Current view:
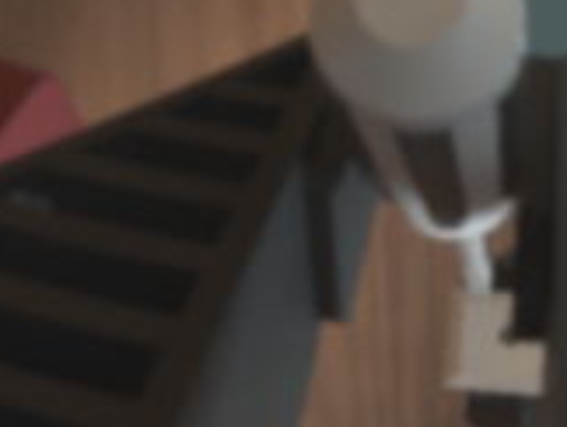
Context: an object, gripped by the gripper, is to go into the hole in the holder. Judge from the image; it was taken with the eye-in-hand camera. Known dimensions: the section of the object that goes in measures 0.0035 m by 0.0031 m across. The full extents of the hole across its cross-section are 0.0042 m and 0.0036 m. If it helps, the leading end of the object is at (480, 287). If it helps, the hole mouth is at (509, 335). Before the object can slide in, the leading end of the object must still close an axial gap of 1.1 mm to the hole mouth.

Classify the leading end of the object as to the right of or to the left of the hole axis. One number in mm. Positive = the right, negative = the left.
-5
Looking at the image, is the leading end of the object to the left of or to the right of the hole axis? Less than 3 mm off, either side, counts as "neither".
Left
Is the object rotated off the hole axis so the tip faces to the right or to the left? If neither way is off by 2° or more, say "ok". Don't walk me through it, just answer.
ok
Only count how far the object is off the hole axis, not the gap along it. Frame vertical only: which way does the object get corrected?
Toward the bottom
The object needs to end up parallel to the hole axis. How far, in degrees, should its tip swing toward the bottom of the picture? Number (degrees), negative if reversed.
-1
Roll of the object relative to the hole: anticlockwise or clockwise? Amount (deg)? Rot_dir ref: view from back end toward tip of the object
Hard to tell from this view: somewhere between 31° clockwise and 6° anticlockwise. A closer look or another angle would help.
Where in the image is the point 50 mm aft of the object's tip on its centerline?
(467, 237)
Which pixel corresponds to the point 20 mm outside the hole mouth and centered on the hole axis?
(511, 328)
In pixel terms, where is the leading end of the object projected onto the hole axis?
(509, 334)
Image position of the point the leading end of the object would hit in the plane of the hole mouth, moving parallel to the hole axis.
(480, 288)
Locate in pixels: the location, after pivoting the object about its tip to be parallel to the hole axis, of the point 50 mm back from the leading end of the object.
(474, 246)
